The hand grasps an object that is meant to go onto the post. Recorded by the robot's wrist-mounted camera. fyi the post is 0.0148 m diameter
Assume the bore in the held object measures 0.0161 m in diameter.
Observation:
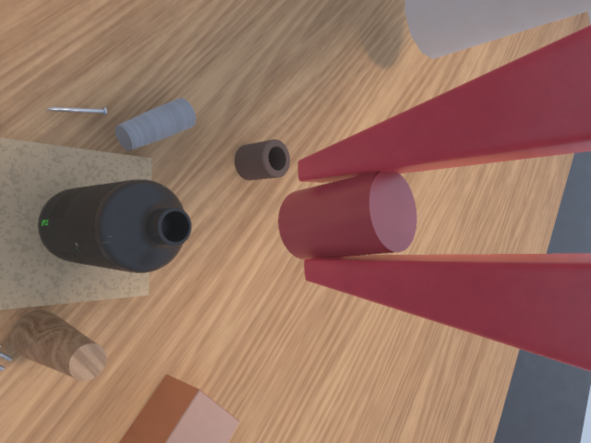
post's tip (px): (175, 226)
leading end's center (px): (303, 225)
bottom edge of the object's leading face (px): (305, 259)
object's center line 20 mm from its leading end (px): (357, 216)
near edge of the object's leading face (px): (277, 224)
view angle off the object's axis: 46°
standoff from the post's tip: 63.1 mm
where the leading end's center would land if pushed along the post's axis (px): (186, 224)
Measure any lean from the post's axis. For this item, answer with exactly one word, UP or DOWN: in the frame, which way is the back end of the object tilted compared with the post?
UP
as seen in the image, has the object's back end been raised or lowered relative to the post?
it's been raised.
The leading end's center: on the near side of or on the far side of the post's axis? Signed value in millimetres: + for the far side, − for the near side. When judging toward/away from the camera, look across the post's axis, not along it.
4.8
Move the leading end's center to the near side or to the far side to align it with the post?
near side
